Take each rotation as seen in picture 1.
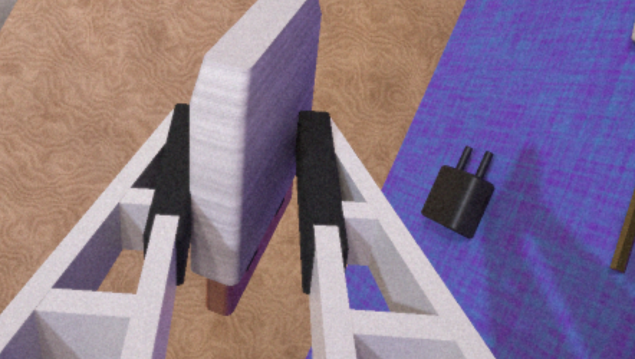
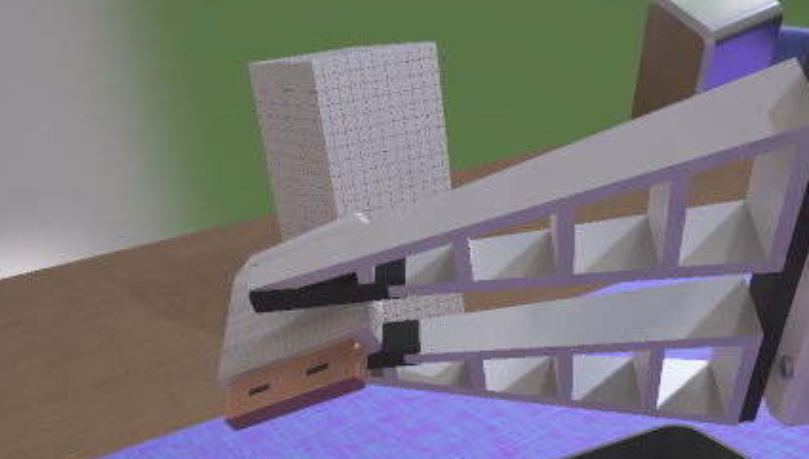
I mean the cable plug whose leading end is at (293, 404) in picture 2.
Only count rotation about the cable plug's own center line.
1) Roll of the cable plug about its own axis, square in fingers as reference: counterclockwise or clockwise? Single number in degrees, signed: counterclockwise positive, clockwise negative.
-20

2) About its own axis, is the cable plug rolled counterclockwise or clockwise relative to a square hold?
Clockwise
